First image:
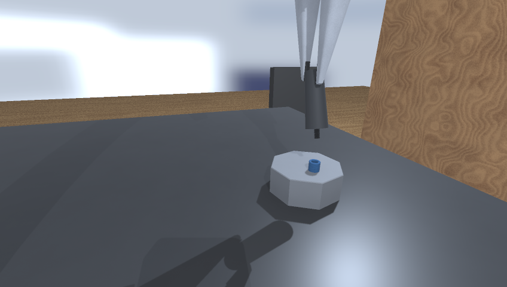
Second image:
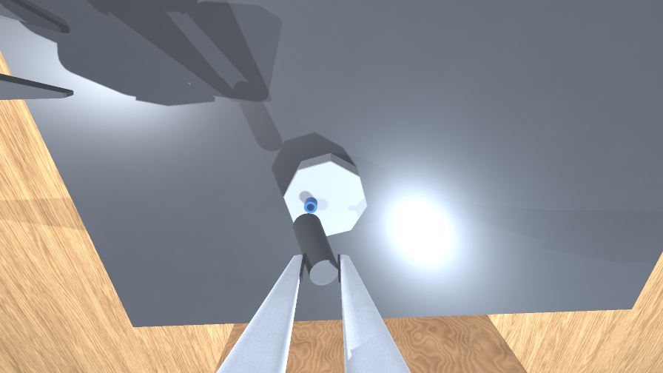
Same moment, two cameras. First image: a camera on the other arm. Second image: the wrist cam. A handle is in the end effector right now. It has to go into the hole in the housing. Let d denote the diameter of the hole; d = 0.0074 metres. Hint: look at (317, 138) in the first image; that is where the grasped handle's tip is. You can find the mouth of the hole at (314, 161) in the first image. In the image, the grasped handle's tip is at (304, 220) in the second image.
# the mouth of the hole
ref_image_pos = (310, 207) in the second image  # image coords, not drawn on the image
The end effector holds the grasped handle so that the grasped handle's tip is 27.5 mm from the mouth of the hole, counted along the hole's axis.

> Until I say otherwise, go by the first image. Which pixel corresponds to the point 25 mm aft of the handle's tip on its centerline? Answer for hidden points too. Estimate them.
(316, 113)
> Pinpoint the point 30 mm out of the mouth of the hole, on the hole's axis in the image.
(317, 135)
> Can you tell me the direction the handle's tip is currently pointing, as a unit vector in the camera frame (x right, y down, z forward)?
[0.08, 0.99, 0.11]
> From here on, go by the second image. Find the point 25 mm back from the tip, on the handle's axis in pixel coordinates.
(310, 235)
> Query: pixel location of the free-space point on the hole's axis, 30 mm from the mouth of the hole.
(307, 223)
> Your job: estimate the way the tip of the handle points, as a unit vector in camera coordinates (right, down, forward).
[-0.27, -0.34, 0.90]
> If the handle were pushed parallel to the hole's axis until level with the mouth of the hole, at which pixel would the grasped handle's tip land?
(307, 205)
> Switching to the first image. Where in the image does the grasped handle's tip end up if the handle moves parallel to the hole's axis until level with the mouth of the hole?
(314, 162)
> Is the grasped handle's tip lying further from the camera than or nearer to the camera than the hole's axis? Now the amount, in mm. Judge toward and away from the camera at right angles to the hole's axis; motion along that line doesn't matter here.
3.2 mm nearer
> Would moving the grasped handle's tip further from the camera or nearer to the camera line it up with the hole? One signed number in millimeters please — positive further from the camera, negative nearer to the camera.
3.2
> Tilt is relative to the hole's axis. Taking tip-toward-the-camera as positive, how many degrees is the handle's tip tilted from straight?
12.9 degrees
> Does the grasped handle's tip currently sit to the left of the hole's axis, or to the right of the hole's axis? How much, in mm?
0.2 mm left
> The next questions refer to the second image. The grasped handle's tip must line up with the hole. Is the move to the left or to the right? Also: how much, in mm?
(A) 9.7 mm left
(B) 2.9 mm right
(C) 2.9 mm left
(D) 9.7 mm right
B
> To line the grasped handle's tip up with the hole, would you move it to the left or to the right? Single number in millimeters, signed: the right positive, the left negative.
2.9
